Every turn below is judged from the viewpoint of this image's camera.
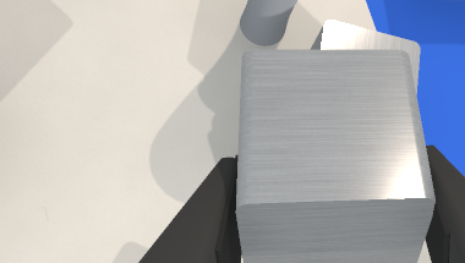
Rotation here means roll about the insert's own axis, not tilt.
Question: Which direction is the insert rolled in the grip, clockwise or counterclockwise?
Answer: Clockwise
